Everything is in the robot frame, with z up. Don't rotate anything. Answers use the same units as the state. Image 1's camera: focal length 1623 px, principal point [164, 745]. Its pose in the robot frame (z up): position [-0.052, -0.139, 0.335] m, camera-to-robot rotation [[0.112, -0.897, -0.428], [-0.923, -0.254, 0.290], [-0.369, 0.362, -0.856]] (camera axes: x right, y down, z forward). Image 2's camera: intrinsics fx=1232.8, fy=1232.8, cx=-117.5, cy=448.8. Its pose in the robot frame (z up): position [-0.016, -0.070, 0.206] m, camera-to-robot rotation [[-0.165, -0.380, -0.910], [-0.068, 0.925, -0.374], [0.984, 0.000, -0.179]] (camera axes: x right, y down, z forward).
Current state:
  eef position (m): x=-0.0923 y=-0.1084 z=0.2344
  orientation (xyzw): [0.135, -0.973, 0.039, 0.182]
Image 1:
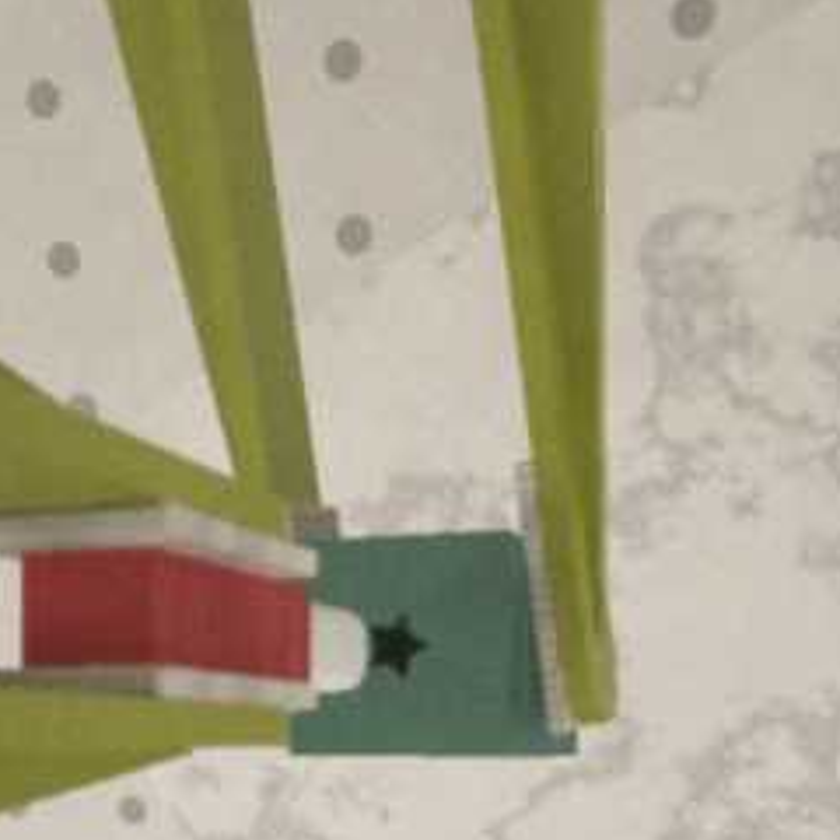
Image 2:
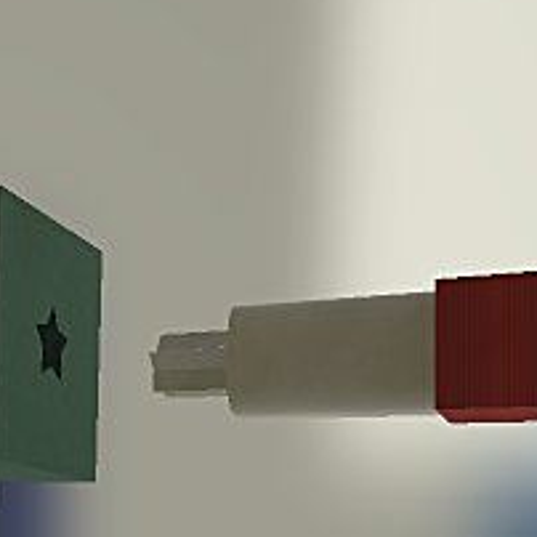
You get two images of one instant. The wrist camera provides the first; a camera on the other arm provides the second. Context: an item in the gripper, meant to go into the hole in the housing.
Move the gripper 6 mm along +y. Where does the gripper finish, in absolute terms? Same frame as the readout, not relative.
x=-0.0923 y=-0.1024 z=0.2344
